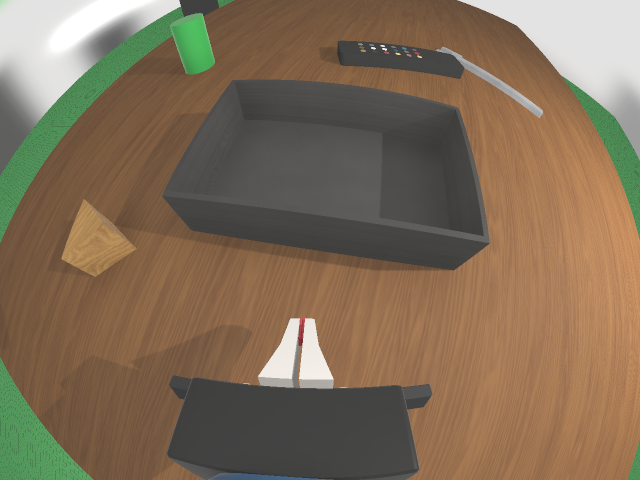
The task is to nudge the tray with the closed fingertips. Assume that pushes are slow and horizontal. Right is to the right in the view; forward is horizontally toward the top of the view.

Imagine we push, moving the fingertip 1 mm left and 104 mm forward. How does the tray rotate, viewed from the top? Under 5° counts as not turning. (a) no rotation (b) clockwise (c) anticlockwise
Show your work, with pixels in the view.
The push goes from (302, 321) to (306, 164).
In the view, it goes mostly up.
The center of mass is at (332, 164). Projected to the push's height, it's at (333, 152).
The push's line passes left of the center of mass.
Pushing up, left of the center of mass, turns it clockwise.
Answer: b

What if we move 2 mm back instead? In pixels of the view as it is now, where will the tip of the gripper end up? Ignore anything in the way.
(302, 324)

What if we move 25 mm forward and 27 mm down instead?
(305, 287)

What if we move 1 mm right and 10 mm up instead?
(304, 319)

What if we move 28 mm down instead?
(305, 327)

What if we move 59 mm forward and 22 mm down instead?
(306, 237)
